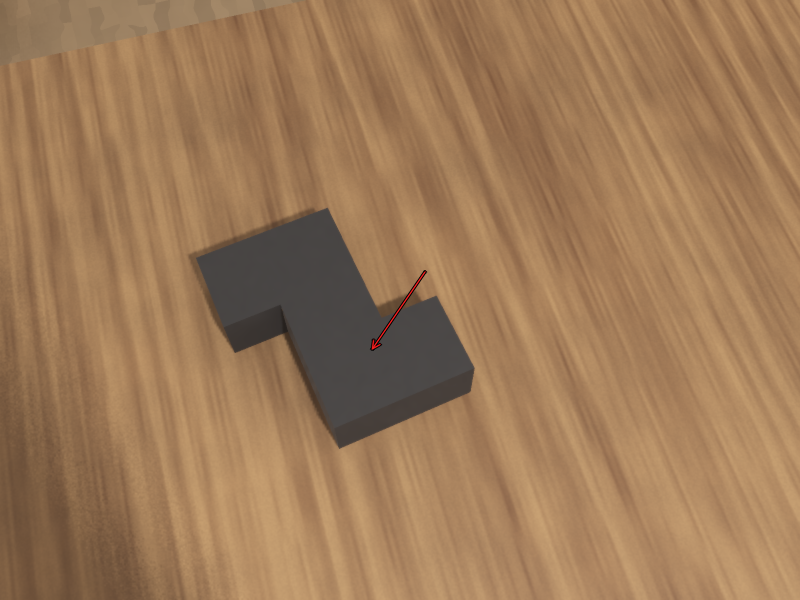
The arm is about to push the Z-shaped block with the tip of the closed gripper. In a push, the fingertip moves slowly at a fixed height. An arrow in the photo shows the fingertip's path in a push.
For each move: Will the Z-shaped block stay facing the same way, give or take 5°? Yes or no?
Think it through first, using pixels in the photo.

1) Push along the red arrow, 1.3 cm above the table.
Center of mass: (333, 325)
Path: (425, 271) to (372, 348)
Looking along the push, its line passes 1.6 cm left of the center of mass.
Pushing on the left turns it clockwise.
Answer: No
